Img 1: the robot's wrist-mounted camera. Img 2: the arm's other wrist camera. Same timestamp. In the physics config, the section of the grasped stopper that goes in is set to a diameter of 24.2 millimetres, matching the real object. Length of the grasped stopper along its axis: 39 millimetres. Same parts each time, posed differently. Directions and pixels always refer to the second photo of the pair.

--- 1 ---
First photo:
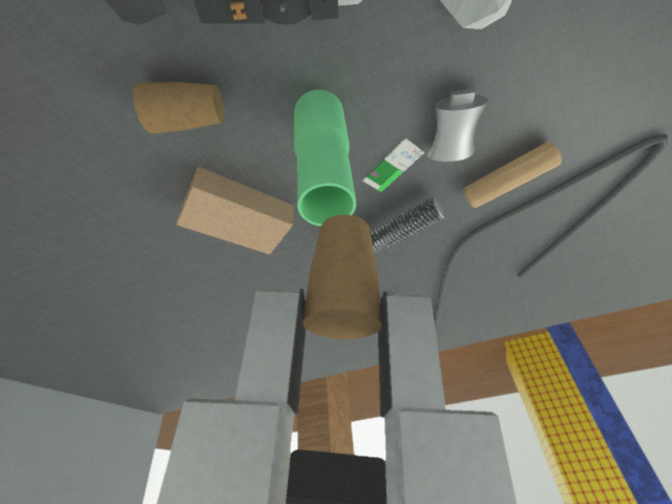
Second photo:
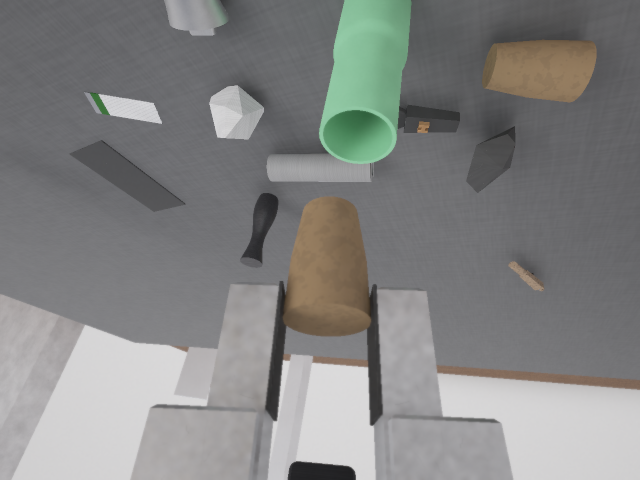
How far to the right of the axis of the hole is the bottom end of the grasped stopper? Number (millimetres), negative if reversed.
-5

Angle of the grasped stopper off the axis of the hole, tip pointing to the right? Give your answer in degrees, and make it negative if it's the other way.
-7
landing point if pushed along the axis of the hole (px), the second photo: (340, 157)

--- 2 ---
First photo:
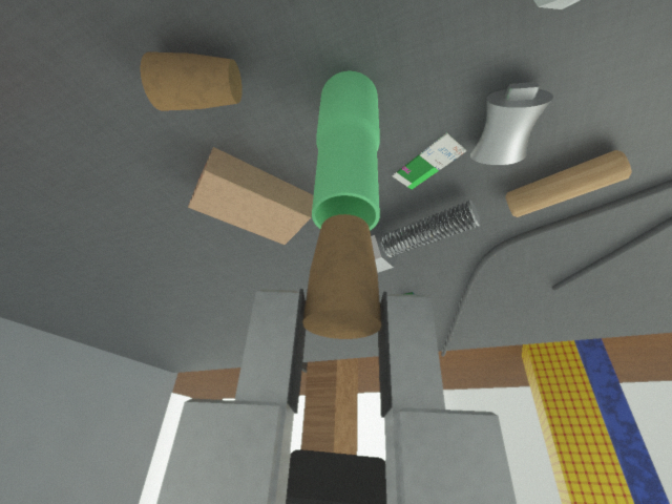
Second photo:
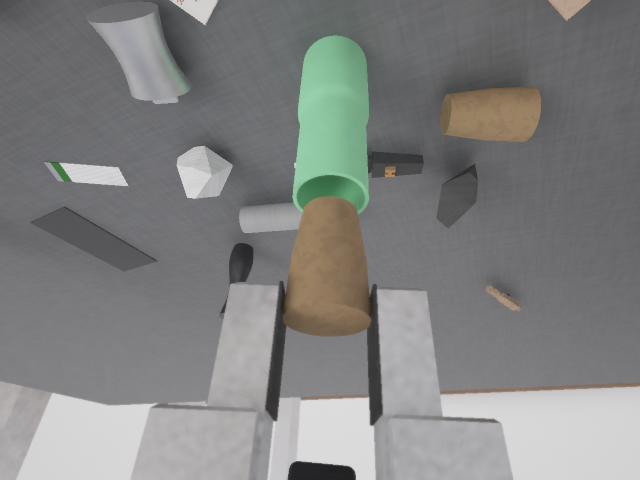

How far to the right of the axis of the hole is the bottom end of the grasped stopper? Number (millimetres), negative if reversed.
0

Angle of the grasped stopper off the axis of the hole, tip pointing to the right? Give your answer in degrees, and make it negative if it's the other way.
0
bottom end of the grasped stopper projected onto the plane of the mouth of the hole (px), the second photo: (330, 198)

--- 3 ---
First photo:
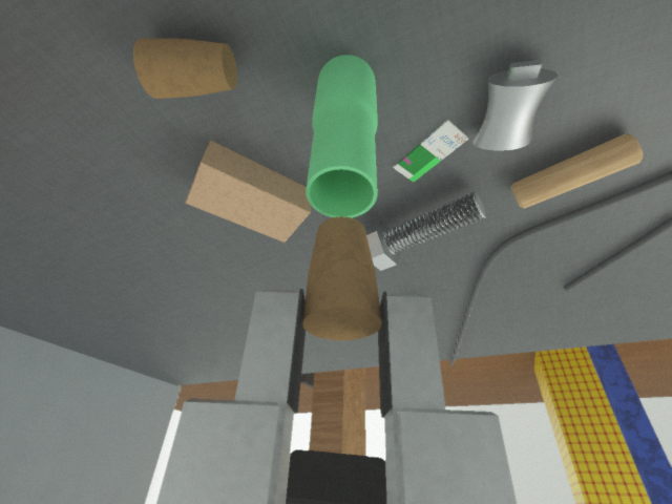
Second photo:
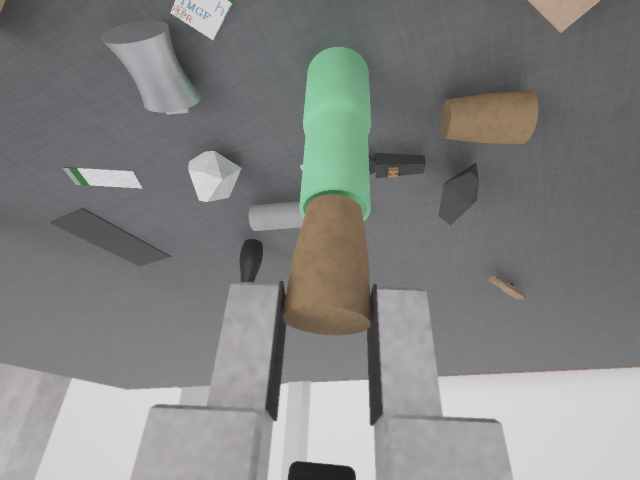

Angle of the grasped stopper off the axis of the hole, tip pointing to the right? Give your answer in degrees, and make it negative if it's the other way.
2
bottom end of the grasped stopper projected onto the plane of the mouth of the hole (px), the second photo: (334, 190)

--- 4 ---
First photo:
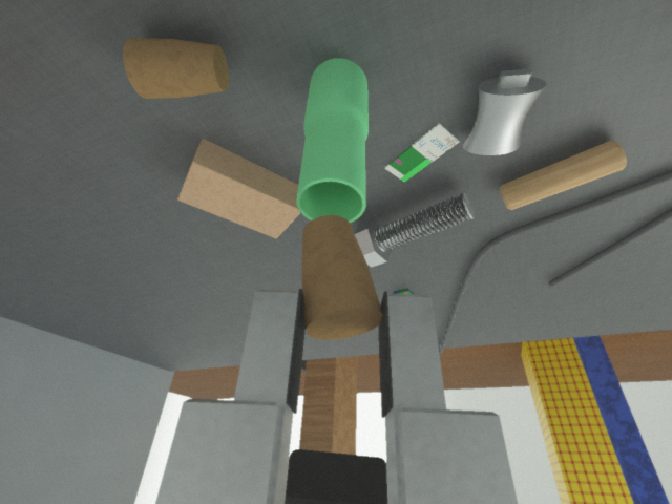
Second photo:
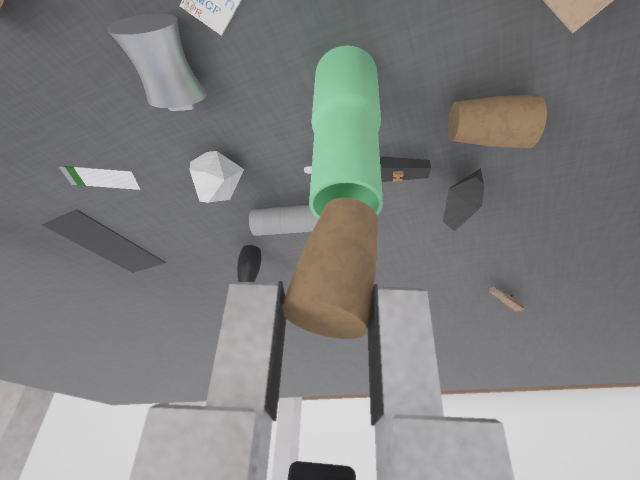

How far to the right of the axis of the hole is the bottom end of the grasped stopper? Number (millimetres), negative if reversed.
2

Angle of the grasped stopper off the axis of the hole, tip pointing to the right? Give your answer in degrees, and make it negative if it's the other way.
12
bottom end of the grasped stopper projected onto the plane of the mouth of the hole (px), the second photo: (350, 195)
